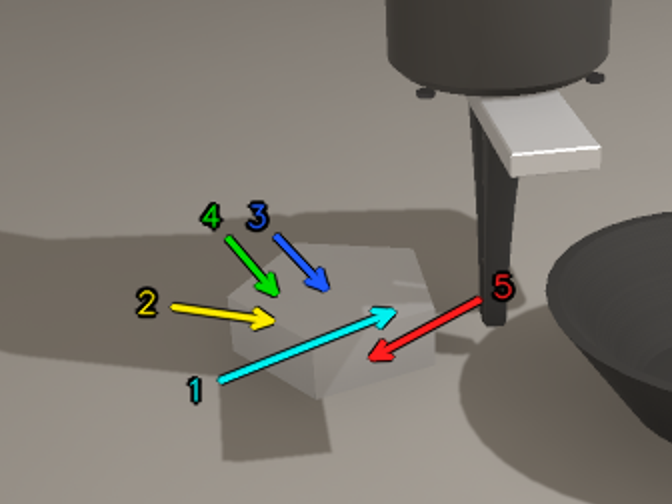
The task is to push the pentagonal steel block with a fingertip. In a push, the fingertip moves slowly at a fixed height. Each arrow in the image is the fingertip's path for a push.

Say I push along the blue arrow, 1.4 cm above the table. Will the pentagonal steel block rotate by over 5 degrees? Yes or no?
No
